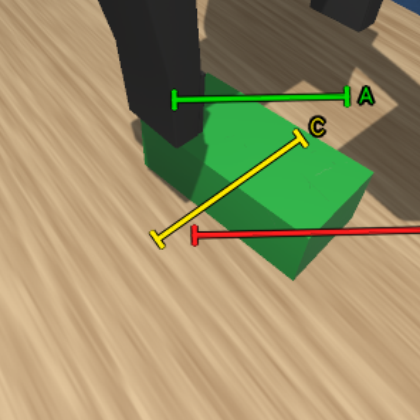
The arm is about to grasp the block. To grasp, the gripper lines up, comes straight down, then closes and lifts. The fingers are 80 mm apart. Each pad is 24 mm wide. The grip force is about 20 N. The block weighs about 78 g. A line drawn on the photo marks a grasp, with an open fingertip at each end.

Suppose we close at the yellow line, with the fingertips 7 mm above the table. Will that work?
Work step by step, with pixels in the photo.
Open fingertips: (157, 239) and (300, 138)
Way in: clear.
The fingers overlap it by 21 mm from their tips.
Width at the pads: 39 mm
Once gripped, the pads press on it head-on.
Weight: about 78 g
Center of mass: (247, 168), 1 mm horizontally from the middle of where it's gripped
The pads can hold that.
Answer: Yes.
